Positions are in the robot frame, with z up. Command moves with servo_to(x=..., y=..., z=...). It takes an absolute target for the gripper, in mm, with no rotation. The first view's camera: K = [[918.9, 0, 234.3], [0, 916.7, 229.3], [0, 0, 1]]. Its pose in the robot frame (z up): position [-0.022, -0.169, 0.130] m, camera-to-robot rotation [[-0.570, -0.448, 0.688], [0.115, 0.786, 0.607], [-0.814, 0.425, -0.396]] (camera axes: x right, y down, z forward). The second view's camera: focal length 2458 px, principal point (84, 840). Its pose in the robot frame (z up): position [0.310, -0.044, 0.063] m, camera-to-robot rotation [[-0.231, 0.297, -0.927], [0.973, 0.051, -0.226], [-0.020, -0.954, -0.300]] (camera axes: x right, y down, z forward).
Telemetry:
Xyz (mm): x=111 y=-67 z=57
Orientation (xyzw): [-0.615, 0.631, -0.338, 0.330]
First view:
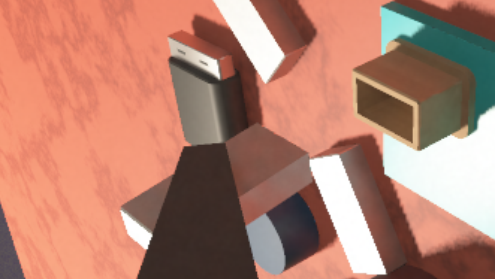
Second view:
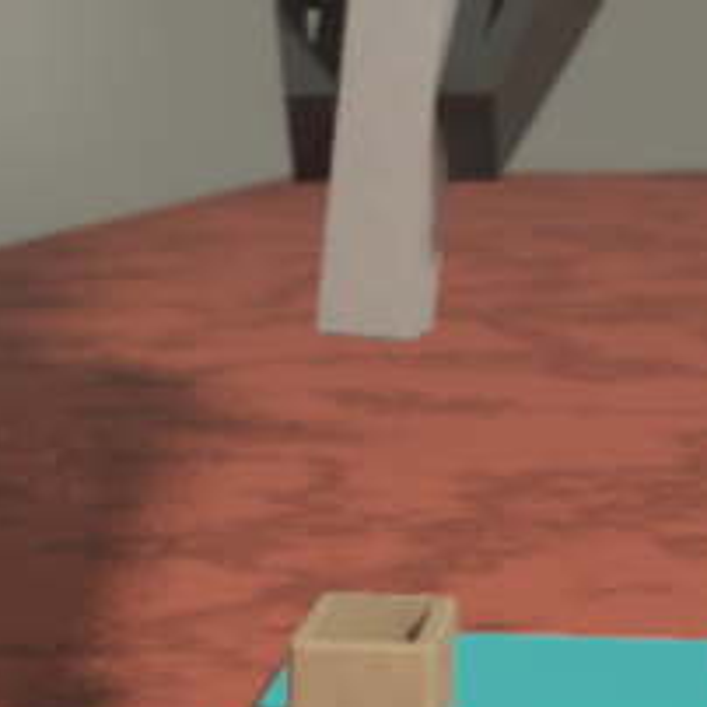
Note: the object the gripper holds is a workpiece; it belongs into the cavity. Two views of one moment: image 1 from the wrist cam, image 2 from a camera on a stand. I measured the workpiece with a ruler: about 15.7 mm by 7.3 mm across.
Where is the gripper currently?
x=111 y=-67 z=57
